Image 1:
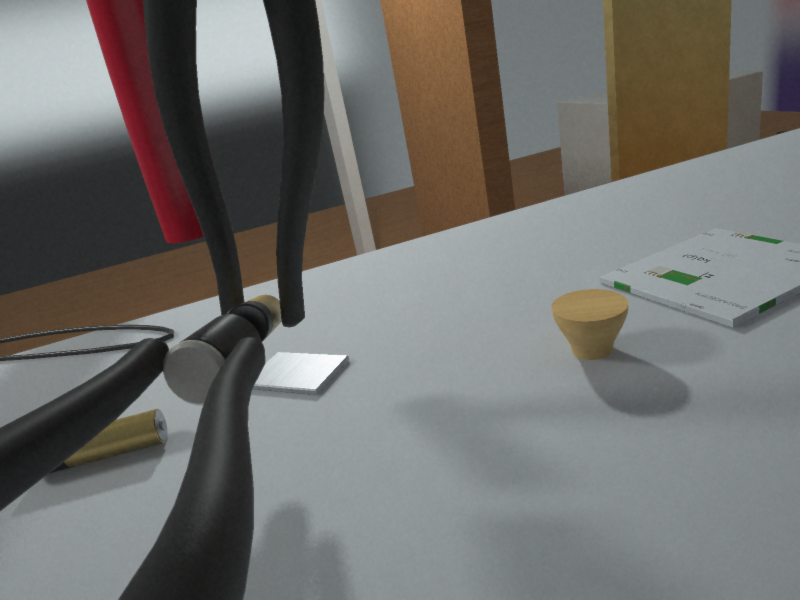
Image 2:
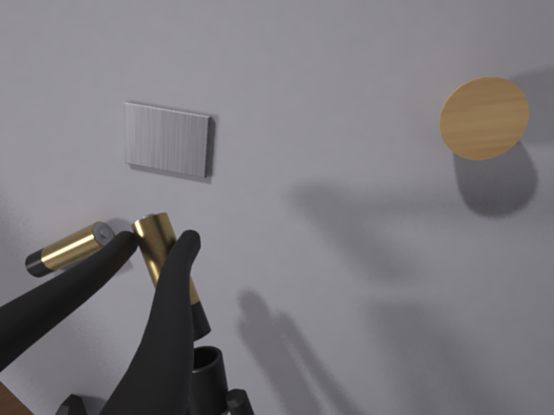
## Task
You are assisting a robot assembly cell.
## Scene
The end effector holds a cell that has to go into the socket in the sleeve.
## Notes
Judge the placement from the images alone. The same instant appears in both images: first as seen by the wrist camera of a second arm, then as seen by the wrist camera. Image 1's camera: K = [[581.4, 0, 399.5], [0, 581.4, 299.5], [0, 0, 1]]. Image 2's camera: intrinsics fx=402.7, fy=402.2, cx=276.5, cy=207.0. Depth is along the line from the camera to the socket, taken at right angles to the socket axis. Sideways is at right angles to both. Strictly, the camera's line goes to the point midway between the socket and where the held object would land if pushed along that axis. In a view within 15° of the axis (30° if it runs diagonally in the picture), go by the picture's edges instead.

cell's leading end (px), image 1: (246, 326)
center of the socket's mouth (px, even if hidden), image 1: (233, 342)
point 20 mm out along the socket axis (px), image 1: (259, 321)
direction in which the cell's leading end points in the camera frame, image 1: [0.10, 0.07, -0.99]
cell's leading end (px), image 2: (194, 338)
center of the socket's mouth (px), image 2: (199, 357)
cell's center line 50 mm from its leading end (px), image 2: (148, 218)
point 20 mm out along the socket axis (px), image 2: (191, 311)
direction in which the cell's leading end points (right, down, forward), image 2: [0.36, 0.93, -0.03]
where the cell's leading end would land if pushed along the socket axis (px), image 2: (198, 360)
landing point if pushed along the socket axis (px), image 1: (233, 336)

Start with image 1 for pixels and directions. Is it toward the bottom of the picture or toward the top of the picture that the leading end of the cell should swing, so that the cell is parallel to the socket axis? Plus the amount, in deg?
down, 1 degree

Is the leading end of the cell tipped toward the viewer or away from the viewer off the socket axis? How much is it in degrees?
toward, 19 degrees

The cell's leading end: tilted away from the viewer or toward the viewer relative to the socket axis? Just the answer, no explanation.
toward

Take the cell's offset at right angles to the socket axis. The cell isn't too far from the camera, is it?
No, it isn't.
